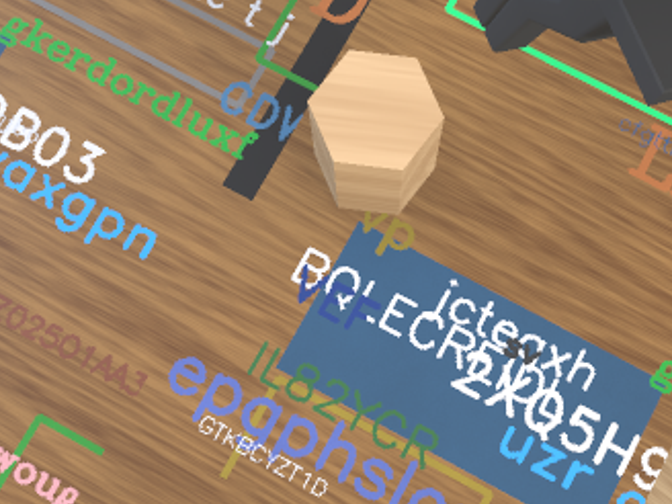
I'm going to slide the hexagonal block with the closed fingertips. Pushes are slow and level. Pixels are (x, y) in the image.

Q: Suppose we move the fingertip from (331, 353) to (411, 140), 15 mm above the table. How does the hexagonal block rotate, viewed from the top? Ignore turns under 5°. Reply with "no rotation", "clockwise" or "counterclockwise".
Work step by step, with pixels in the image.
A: In the image, it goes mostly up.
The center of mass is at (375, 137). Projected to the push's height, it's at (374, 145).
The push's line passes right of the center of mass.
Pushing up, right of the center of mass, turns it counterclockwise.
Answer: counterclockwise
